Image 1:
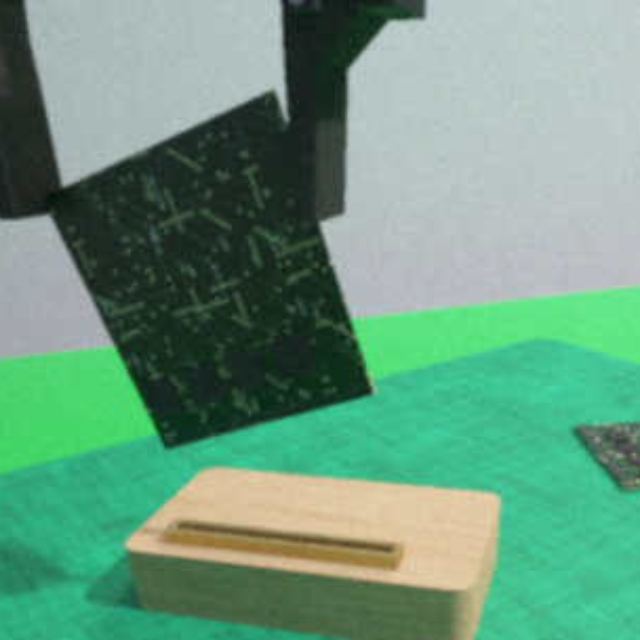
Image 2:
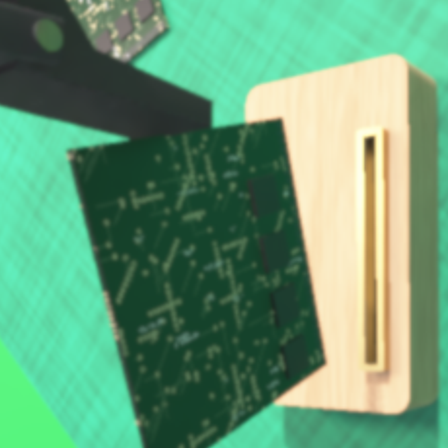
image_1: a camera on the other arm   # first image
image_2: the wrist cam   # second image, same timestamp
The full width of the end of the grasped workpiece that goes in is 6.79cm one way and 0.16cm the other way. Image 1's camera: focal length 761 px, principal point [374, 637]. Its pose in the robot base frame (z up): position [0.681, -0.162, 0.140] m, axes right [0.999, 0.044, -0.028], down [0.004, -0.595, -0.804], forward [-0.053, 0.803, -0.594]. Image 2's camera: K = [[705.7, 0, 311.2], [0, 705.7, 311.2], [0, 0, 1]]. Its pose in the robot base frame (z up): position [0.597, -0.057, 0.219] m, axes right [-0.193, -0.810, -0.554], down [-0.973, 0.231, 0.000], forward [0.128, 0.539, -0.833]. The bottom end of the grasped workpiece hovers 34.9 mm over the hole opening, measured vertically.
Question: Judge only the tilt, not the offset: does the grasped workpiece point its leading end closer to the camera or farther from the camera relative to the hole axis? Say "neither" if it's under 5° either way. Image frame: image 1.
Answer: closer

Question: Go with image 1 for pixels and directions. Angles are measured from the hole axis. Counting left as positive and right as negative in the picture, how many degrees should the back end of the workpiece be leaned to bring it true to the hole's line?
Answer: -16.0°

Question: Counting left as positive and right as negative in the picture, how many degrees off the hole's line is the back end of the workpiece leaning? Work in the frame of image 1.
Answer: 16.0°

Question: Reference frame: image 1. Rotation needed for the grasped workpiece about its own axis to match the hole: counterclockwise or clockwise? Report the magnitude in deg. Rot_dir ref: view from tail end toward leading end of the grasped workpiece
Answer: 0.0°

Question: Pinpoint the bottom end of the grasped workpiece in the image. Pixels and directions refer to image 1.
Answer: [264, 423]

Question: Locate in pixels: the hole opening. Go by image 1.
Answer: [281, 536]

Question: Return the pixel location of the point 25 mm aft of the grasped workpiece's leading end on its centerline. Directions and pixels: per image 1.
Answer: [227, 333]

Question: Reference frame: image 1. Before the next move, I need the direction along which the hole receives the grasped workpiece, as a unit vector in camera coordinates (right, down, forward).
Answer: [0.03, 0.80, 0.59]

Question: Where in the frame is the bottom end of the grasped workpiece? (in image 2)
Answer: [304, 246]

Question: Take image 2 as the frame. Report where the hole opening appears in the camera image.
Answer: [370, 249]

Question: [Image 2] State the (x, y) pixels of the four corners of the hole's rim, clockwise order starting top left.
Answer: [363, 137], [375, 135], [376, 363], [365, 363]

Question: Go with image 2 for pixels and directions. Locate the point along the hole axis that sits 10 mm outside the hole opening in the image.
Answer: [353, 247]

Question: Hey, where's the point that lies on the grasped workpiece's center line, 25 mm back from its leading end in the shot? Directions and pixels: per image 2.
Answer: [248, 269]

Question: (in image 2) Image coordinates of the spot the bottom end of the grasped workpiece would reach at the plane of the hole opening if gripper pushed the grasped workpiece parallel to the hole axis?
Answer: [367, 254]

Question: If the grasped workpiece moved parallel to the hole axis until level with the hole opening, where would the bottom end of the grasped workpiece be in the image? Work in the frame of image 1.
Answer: [277, 534]

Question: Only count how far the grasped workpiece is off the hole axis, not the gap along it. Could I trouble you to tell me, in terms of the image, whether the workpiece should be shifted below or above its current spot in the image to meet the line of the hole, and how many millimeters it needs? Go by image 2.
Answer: Above, 1.7 mm

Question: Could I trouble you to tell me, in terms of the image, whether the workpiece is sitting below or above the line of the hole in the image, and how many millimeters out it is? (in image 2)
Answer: Below, 1.7 mm

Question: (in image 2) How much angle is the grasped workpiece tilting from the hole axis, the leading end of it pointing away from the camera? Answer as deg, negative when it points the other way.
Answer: +3.3

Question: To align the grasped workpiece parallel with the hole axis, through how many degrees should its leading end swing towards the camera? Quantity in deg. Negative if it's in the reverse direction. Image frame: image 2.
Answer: +3.3
